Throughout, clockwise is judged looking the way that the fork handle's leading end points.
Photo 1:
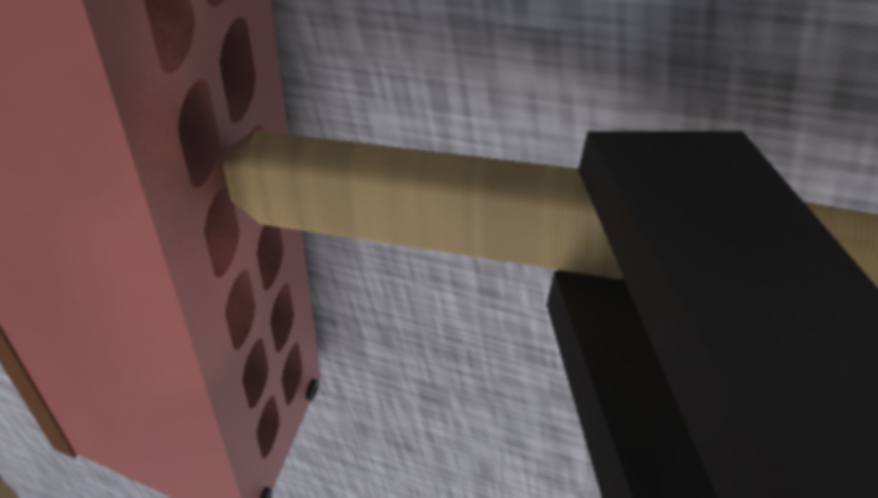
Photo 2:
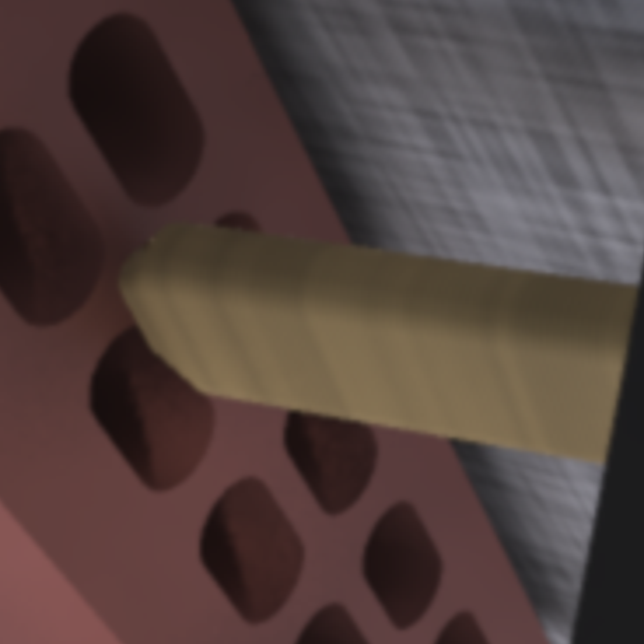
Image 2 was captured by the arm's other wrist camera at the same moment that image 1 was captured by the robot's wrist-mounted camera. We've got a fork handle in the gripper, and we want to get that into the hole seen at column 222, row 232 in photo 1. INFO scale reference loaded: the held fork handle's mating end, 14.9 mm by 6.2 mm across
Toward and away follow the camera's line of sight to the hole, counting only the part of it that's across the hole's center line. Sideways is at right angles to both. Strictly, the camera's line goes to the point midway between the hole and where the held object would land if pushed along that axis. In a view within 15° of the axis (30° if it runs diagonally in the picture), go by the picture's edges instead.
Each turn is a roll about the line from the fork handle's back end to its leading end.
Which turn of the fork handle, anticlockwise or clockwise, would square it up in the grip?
Clockwise
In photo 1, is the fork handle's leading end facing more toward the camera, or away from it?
Away
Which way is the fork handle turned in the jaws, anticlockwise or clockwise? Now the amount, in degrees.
7° anticlockwise
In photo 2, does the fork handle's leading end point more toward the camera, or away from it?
Away
